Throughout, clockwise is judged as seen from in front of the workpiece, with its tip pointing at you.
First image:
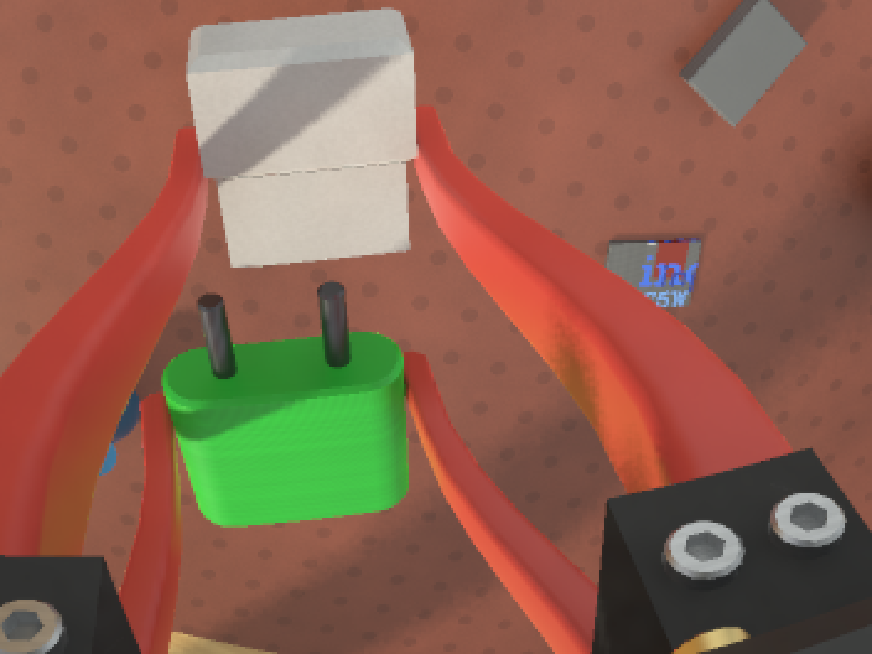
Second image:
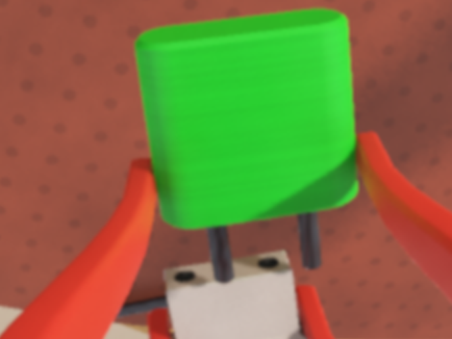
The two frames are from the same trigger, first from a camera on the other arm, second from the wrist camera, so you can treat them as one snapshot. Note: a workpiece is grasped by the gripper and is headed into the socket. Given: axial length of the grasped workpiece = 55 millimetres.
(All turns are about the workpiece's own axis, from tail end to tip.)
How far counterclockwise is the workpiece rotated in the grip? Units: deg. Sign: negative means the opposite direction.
-5
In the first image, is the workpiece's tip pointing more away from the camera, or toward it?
toward
